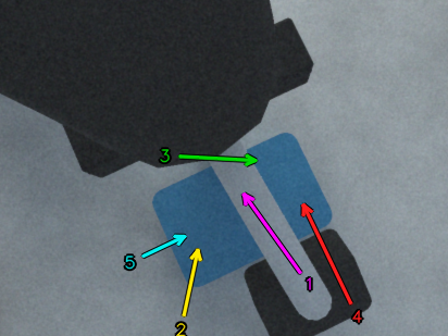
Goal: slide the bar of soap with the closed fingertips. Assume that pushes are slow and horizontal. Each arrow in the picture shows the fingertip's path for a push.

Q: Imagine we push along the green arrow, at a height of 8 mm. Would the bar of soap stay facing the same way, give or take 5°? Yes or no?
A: No
